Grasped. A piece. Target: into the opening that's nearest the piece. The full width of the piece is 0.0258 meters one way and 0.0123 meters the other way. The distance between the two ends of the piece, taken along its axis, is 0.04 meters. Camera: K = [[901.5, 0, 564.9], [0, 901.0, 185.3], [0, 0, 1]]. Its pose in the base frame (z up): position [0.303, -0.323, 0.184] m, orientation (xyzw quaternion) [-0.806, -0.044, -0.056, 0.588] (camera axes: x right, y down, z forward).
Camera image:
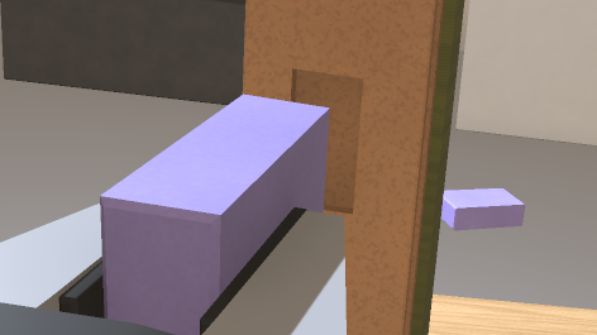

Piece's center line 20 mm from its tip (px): [232, 239]
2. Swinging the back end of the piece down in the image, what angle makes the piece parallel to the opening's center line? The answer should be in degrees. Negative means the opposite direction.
-3
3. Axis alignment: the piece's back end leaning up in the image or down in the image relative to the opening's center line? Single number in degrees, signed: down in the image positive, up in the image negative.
3
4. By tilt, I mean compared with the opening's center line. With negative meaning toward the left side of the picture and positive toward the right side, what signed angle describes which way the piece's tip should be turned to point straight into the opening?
-2°
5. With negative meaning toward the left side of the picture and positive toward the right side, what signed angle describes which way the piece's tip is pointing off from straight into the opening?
+2°
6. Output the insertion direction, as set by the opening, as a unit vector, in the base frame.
[0.01, 1.00, 0.00]
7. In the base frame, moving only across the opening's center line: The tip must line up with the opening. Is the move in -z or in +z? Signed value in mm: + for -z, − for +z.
4
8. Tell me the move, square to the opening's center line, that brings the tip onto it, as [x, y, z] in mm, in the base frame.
[-3.7, 0.0, -4.0]
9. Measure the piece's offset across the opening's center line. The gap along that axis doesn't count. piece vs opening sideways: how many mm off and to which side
4 mm, right
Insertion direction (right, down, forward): [0.01, -0.30, 0.95]
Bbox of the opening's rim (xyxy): [285, 68, 363, 214]
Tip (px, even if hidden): [284, 183]
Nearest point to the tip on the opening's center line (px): [258, 205]
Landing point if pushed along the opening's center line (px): [344, 125]
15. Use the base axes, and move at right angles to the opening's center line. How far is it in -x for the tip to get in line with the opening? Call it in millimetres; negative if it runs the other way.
4
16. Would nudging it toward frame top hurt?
Yes
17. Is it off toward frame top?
Yes
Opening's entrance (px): [323, 143]
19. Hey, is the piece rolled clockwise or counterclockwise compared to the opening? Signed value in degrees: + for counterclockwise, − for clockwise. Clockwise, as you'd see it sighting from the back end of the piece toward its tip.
-1
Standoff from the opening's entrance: 36 mm
